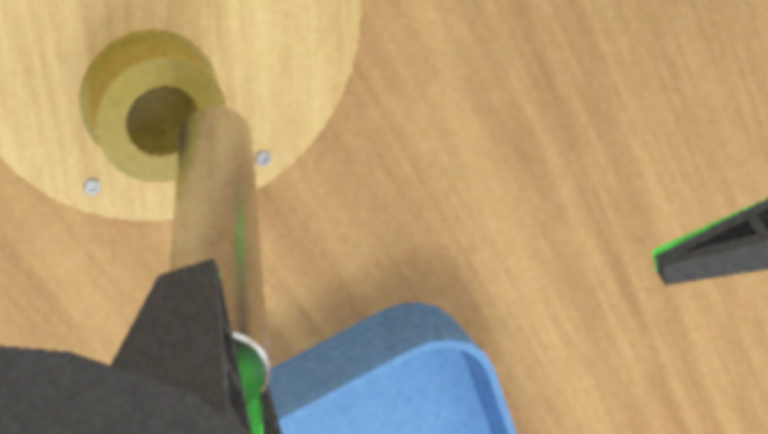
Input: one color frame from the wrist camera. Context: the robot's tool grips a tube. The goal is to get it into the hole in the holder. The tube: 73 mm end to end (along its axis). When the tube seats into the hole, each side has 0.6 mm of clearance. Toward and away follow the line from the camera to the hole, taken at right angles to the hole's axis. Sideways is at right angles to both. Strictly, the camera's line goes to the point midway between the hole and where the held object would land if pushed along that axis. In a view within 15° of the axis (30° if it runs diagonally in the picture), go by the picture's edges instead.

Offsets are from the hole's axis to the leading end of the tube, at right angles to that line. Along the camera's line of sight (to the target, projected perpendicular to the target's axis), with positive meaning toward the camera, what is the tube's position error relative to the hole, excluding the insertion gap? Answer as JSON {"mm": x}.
{"mm": -5}
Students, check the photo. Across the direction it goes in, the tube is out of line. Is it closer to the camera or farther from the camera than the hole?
Farther
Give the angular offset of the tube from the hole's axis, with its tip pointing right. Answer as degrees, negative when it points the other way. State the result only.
16
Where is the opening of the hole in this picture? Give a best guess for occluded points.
(163, 121)
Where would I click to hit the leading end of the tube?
(216, 139)
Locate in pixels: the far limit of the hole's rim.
(181, 150)
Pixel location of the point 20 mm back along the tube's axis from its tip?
(216, 186)
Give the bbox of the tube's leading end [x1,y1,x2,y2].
[179, 106, 252, 170]
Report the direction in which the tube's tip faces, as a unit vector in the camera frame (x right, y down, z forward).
[0.00, -0.43, 0.90]
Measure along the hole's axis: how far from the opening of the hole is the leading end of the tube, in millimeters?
12 mm
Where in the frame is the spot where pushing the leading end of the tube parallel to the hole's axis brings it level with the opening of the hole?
(203, 119)
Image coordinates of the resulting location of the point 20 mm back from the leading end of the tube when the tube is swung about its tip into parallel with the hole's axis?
(240, 175)
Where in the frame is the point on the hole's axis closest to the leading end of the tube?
(174, 141)
